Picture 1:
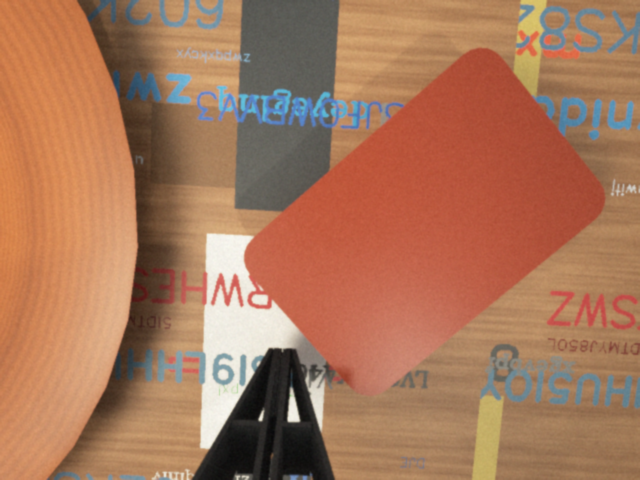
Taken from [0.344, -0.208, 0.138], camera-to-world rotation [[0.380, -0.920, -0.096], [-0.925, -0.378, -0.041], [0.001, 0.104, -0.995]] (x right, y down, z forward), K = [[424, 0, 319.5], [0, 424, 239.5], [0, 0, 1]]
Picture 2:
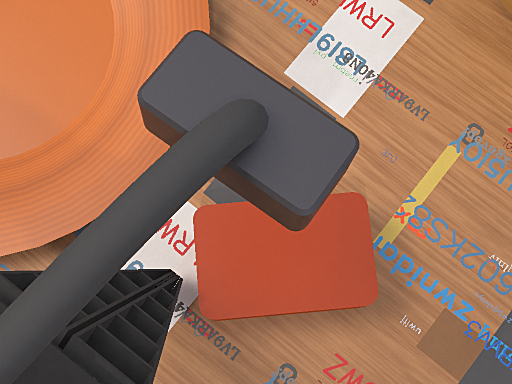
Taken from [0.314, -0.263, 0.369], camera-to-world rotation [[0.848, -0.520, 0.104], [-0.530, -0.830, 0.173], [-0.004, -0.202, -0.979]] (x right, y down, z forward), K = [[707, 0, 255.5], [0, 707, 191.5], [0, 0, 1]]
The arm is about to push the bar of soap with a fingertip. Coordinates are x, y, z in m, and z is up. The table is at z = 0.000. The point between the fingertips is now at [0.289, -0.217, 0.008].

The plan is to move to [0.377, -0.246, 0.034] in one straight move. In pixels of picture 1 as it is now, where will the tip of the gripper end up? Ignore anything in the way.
[520, 126]

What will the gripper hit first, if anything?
The bar of soap

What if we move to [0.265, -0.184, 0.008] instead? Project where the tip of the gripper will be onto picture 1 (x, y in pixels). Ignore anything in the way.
[157, 394]

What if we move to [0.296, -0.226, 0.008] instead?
[316, 355]
